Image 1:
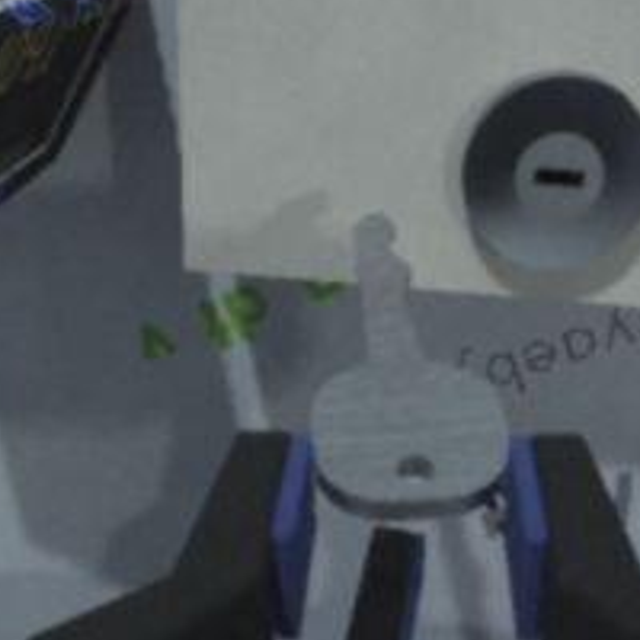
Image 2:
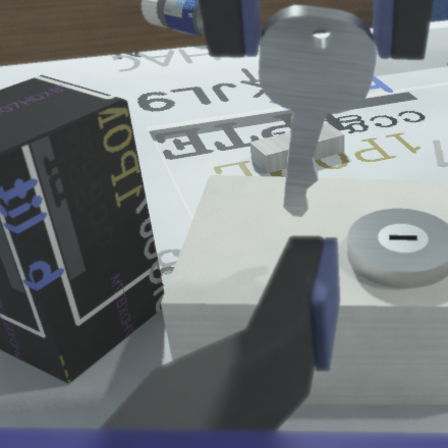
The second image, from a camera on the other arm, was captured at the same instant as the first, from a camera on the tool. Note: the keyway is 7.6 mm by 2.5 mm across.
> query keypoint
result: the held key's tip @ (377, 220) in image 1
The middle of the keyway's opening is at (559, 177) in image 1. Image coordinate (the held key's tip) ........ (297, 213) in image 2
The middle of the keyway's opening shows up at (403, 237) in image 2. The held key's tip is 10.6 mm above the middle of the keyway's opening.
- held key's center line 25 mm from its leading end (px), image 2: (307, 136)
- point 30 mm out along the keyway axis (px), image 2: (411, 133)
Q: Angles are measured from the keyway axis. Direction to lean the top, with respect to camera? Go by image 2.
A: Away from the camera.
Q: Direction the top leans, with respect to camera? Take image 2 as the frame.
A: Toward the camera.
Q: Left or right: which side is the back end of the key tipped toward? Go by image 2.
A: Right
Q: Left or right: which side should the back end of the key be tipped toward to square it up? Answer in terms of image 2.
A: Left
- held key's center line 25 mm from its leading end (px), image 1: (393, 331)
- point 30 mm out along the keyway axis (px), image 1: (588, 241)
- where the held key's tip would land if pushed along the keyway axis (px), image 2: (298, 248)
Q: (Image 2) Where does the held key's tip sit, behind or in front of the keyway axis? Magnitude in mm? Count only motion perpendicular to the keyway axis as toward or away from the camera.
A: 6 mm in front
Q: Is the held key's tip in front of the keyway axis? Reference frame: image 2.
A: yes
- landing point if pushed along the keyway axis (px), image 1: (379, 199)
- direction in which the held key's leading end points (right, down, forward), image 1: [-0.10, -0.71, 0.69]
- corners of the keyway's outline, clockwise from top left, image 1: (535, 167), (585, 171), (582, 188), (533, 183)
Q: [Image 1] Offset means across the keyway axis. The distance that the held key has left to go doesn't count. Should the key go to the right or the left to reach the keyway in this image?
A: The right
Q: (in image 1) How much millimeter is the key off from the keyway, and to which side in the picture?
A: 27 mm to the left
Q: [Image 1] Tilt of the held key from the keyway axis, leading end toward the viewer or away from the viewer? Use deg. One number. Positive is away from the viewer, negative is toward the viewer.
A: -17
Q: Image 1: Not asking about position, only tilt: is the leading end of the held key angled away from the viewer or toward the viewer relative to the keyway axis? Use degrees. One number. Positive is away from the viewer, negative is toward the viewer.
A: -17
